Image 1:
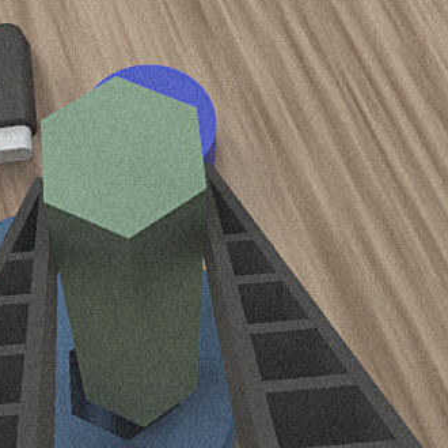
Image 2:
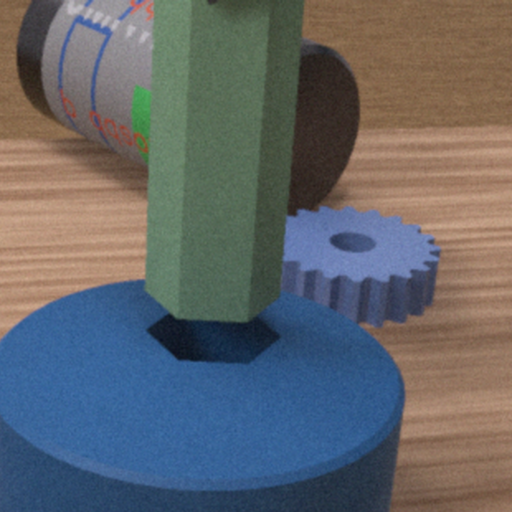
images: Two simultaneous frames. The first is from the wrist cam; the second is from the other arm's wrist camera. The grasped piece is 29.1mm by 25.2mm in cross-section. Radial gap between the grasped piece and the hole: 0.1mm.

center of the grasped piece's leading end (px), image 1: x=139, y=362
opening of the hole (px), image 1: x=123, y=377
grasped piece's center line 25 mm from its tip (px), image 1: x=135, y=323
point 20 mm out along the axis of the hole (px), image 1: x=119, y=348
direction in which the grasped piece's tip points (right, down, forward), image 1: [0.03, 0.57, 0.82]
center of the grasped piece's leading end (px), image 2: x=212, y=293
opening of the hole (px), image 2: x=213, y=333
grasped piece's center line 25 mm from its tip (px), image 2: x=218, y=184
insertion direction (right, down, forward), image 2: [-0.08, 0.84, 0.53]
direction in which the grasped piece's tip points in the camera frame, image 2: [-0.08, 0.85, 0.52]
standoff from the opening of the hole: 7.5 mm
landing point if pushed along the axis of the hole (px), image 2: x=210, y=324
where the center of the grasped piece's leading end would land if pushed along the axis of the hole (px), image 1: x=140, y=373
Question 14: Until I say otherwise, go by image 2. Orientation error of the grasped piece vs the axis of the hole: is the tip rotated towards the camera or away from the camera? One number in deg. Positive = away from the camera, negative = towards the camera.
-0.8
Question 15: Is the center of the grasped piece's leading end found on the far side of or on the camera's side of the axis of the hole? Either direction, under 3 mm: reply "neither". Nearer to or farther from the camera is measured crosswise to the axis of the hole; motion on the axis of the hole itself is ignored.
far side
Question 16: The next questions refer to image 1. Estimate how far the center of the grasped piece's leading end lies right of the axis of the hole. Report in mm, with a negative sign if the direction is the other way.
3.9
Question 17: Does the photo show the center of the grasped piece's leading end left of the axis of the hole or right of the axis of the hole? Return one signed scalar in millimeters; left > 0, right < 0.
-3.9
